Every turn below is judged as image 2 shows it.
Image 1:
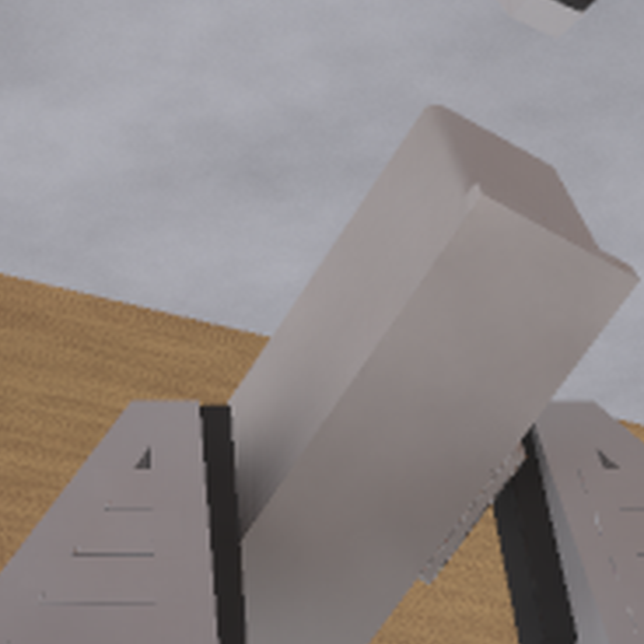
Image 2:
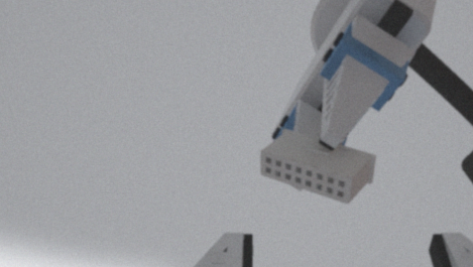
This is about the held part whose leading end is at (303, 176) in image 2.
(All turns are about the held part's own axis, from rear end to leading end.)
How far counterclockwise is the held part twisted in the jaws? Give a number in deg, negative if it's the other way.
29
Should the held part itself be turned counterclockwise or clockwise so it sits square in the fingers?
Clockwise
